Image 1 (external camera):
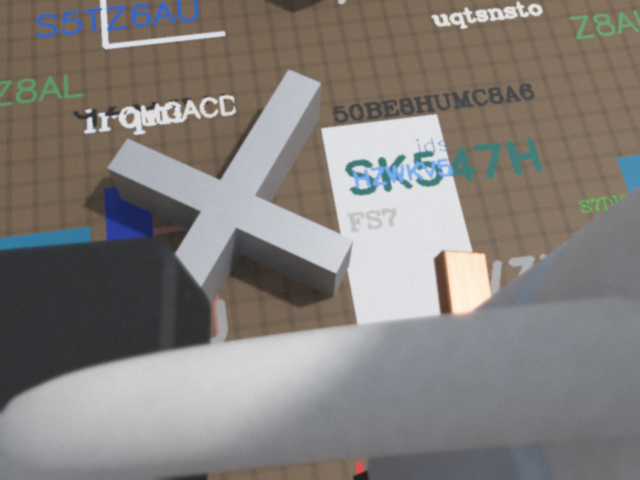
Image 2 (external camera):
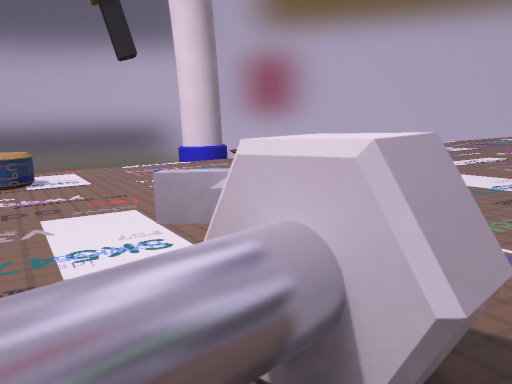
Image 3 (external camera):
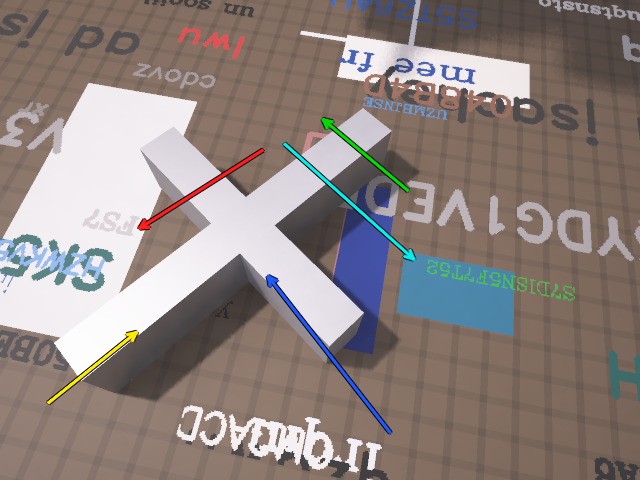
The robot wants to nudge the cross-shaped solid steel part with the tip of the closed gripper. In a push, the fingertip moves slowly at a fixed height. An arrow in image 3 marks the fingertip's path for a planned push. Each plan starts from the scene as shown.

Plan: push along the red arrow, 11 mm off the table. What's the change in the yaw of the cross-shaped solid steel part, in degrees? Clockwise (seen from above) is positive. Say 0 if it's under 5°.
-36

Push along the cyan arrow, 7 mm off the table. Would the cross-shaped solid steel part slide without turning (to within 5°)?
No
